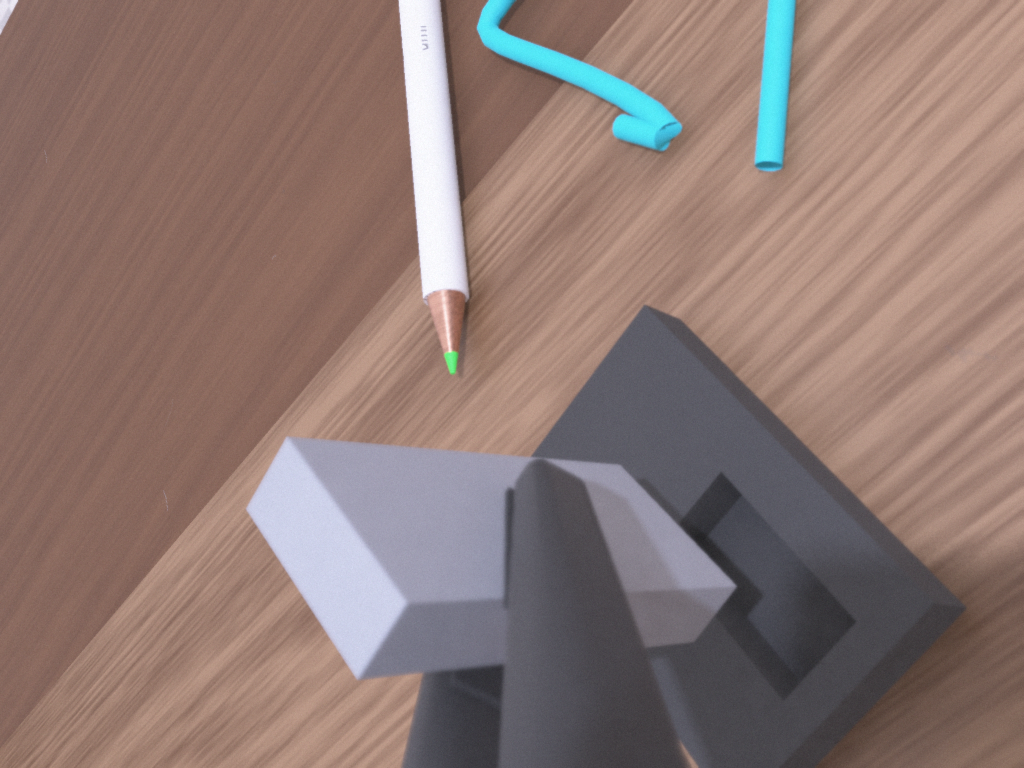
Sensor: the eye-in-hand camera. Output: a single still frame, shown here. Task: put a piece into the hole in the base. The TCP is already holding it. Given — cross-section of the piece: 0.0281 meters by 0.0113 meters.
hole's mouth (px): (751, 581)
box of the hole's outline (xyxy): [659, 471, 856, 701]
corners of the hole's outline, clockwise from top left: (721, 471), (856, 621), (783, 701), (659, 546)
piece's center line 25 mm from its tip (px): (555, 551)
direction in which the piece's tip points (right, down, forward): [0.66, 0.10, 0.75]
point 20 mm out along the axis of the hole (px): (678, 570)
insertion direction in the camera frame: [0.68, 0.20, 0.70]
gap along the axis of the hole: 15 mm
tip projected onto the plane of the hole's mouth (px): (711, 559)
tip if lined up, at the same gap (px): (696, 573)

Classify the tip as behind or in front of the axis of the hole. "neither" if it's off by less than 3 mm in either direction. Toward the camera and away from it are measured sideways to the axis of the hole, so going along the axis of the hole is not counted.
behind

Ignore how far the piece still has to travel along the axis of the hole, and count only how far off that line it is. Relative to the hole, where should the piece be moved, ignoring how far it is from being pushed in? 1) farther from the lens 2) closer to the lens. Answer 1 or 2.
2

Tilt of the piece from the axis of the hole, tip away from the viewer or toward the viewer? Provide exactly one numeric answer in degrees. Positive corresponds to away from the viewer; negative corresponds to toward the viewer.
3

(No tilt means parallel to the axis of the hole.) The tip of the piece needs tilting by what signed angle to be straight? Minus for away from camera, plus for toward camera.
+3°

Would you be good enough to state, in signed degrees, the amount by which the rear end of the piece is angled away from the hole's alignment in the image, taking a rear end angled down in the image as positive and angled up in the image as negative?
+6°

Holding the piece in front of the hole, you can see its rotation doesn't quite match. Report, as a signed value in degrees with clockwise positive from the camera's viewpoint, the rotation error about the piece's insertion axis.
-2 degrees

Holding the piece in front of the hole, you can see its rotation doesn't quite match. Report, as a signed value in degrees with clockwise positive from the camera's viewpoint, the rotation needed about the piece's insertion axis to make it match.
+2 degrees

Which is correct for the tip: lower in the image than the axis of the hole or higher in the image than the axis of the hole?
higher

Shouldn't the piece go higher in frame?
No
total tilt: 6°
